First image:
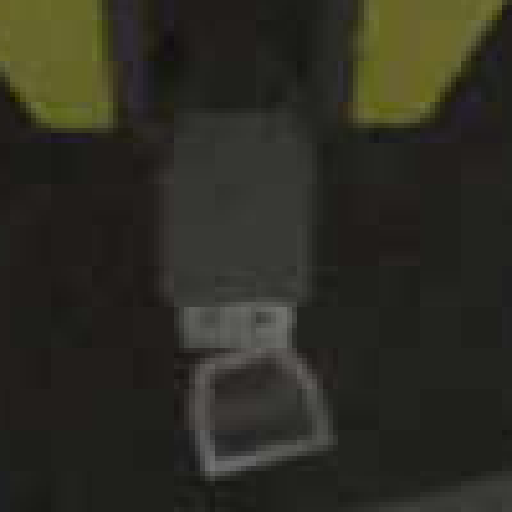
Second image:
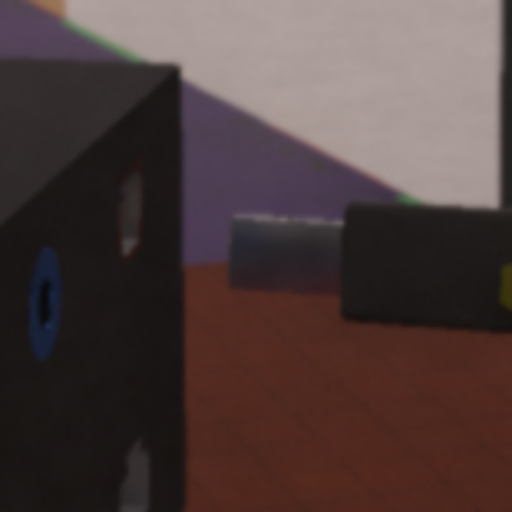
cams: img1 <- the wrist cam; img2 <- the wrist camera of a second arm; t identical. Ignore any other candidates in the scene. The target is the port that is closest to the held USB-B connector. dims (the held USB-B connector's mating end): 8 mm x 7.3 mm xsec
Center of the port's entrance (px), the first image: x=255, y=406
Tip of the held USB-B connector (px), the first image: x=236, y=305
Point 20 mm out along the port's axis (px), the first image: x=244, y=298
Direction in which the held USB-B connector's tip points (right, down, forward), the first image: [0.00, 0.36, 0.93]
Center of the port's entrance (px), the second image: x=130, y=212
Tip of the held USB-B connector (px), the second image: x=236, y=251
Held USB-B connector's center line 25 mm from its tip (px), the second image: x=478, y=268
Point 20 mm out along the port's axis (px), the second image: x=320, y=221
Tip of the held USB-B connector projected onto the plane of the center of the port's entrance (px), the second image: x=131, y=246
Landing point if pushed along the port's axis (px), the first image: x=242, y=365
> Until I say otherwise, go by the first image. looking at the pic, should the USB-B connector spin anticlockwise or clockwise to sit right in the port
anticlockwise
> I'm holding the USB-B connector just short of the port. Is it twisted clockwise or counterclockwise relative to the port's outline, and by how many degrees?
Clockwise, 14 degrees.
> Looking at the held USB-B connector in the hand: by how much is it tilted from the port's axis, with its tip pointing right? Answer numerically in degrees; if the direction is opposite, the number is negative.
-2
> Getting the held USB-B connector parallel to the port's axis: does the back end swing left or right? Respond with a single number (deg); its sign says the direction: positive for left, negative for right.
2
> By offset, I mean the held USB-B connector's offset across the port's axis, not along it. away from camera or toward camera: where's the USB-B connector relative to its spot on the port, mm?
away from camera, 3.6 mm
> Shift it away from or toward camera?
Toward
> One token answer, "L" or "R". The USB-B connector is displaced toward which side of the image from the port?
L
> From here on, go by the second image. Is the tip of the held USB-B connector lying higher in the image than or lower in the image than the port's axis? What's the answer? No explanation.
Lower
